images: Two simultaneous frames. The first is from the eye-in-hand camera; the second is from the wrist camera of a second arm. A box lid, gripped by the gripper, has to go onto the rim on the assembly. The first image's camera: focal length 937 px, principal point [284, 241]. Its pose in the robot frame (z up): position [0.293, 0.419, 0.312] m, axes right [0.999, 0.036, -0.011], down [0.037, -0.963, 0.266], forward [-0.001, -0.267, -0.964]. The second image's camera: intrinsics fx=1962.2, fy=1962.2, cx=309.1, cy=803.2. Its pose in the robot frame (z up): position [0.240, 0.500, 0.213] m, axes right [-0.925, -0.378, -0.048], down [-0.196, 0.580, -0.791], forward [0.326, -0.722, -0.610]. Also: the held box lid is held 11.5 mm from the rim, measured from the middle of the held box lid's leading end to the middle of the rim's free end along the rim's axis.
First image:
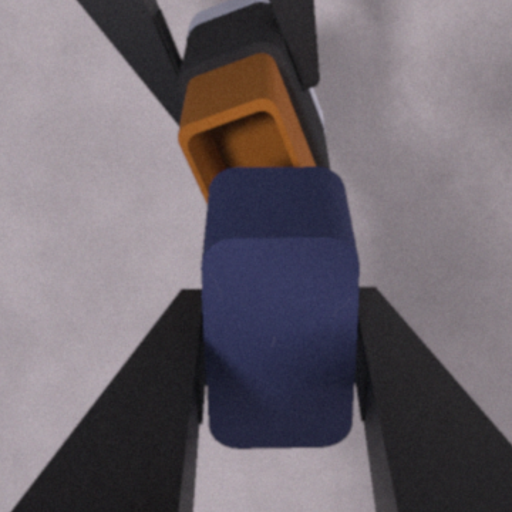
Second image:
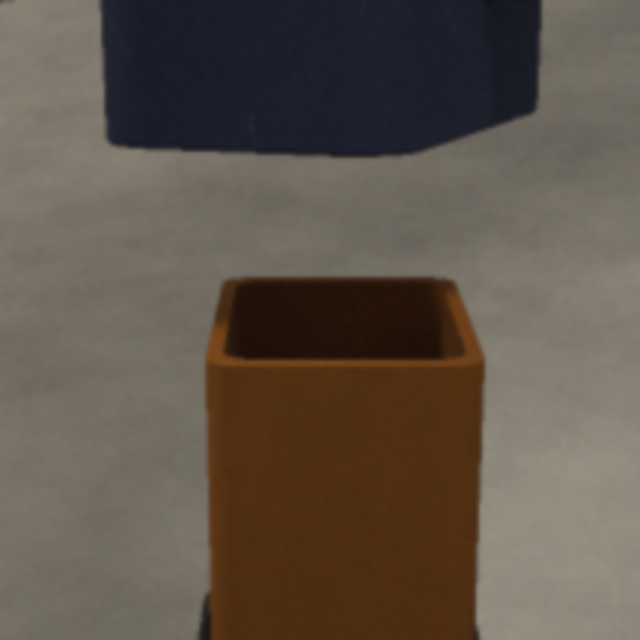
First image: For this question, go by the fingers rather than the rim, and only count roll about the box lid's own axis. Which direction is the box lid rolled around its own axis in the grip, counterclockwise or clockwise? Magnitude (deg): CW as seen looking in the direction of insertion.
0 degrees
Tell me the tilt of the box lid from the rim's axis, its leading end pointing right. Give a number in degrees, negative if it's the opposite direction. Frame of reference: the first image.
0
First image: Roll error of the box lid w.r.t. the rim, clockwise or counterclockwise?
Clockwise
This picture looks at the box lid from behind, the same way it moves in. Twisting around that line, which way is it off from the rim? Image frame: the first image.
Clockwise.
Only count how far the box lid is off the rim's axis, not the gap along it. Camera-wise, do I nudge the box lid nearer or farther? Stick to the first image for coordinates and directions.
nearer
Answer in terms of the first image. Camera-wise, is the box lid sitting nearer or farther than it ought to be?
farther
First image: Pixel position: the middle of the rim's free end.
[257, 195]
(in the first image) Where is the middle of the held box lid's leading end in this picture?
[277, 267]
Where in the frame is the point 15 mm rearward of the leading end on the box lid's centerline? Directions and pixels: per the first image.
[279, 318]
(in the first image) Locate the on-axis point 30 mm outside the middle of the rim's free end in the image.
[257, 288]
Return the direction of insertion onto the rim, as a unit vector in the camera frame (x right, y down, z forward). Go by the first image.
[-0.02, -0.48, 0.88]
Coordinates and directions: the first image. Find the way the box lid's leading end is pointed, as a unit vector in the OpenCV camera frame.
[-0.03, -0.48, 0.88]
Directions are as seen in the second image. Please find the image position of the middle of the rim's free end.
[341, 316]
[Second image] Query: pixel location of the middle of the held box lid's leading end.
[336, 126]
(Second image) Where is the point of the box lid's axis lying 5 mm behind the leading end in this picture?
[336, 49]
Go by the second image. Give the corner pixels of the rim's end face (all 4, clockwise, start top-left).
[223, 276], [453, 276], [488, 366], [202, 366]
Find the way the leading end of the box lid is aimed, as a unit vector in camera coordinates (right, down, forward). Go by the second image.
[0.00, 0.91, 0.41]
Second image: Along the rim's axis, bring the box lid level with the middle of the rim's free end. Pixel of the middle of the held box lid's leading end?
[335, 295]
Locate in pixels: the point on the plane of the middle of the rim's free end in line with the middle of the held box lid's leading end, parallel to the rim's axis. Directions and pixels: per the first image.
[276, 234]
